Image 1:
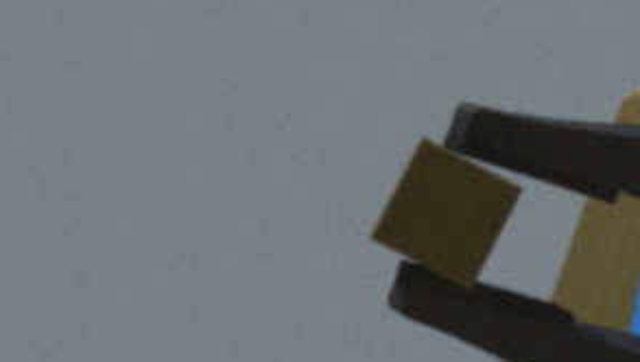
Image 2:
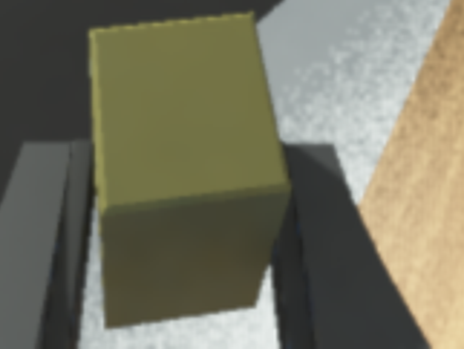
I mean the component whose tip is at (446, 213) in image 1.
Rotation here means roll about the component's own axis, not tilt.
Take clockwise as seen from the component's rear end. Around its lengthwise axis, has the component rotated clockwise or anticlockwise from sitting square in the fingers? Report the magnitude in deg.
7.7° anticlockwise
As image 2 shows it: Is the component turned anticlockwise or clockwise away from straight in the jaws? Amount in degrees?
7.7° anticlockwise
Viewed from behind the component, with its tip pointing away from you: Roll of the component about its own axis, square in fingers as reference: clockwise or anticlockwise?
anticlockwise
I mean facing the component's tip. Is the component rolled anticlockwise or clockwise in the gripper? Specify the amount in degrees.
7.7° clockwise
